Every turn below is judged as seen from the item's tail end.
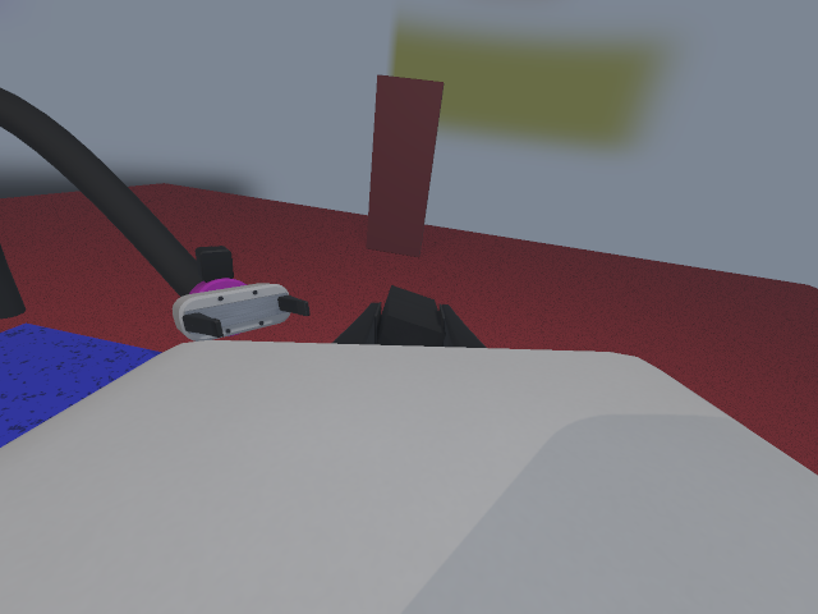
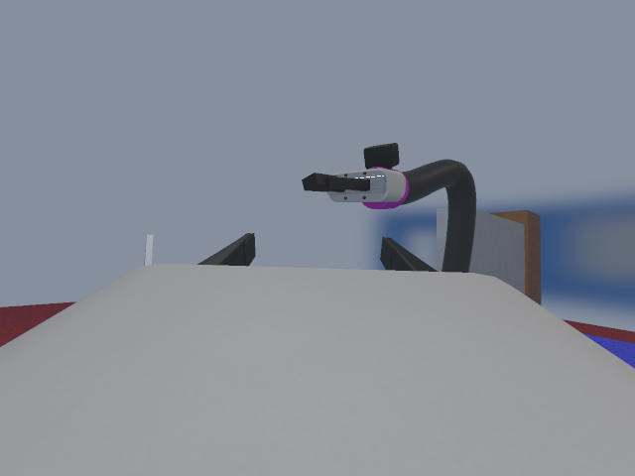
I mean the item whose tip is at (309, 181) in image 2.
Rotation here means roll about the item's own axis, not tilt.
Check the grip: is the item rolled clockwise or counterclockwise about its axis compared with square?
clockwise
